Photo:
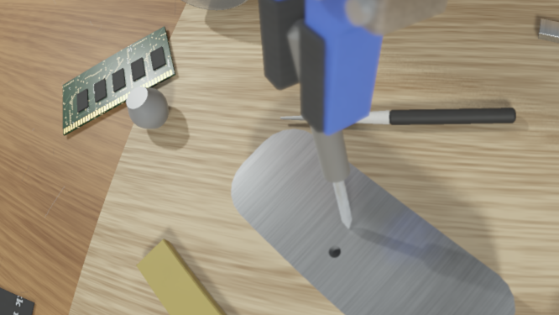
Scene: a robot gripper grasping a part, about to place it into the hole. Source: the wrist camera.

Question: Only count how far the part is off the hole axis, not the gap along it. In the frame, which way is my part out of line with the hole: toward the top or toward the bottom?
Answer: top
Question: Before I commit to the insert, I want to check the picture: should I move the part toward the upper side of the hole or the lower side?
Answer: Move it toward the lower side in the picture.
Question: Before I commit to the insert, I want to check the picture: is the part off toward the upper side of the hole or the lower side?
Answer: It's off toward the upper side in the picture.
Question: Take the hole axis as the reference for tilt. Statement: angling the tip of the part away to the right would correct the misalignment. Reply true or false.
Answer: true
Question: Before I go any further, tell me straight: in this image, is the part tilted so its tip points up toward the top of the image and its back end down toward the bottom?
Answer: No
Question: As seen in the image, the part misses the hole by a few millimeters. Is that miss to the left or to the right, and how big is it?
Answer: To the right, 5.1 mm
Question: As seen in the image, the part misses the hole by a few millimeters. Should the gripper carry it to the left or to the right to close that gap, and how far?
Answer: To the left, 5.1 mm
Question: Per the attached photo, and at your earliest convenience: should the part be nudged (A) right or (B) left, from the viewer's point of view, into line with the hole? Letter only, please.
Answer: B
